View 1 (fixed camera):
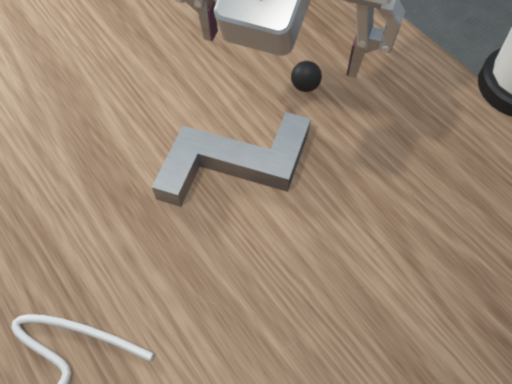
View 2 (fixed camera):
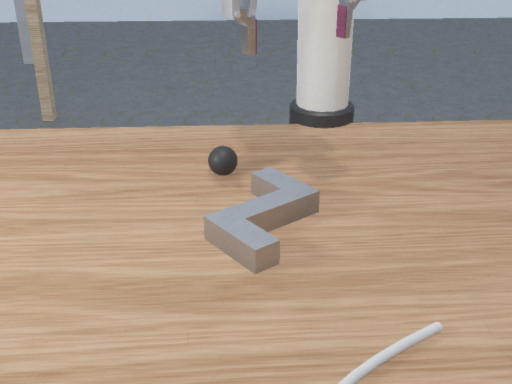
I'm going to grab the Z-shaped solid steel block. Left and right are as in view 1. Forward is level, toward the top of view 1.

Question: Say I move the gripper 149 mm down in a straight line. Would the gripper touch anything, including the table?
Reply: Yes.
